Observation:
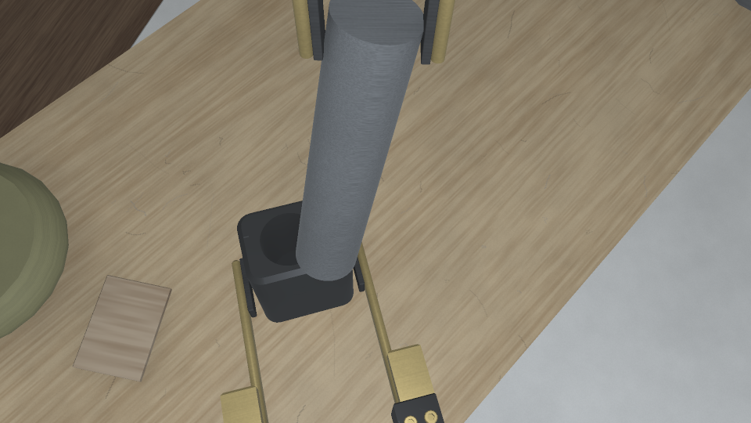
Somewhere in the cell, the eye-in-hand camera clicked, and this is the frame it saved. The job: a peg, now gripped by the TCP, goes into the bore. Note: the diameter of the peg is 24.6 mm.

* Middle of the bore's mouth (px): (289, 238)
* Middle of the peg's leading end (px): (326, 254)
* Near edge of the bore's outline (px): (294, 264)
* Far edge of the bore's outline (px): (284, 213)
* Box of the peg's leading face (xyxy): [295, 229, 356, 280]
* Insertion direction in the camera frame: [-0.02, 0.45, 0.89]
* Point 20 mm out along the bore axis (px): (283, 217)
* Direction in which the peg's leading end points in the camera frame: [-0.18, 0.58, 0.79]
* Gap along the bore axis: 10.5 mm
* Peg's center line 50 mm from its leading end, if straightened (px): (317, 193)

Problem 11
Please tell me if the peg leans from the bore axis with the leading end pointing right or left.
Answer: Left

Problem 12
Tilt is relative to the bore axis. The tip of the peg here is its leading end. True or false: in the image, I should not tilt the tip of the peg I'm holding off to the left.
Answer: True

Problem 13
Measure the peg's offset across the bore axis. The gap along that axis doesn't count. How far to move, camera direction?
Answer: 15.3 mm away from the camera.

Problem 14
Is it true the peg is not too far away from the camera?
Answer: Yes

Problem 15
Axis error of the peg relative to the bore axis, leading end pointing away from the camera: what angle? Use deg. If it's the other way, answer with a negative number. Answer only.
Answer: -7

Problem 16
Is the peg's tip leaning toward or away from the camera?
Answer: It's leaning toward the camera.

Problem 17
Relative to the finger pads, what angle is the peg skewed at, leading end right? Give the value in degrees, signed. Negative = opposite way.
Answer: -9

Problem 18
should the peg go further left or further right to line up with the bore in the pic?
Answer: further left

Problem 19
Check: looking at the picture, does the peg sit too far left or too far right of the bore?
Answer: Too far right
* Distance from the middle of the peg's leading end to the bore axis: 20.5 mm
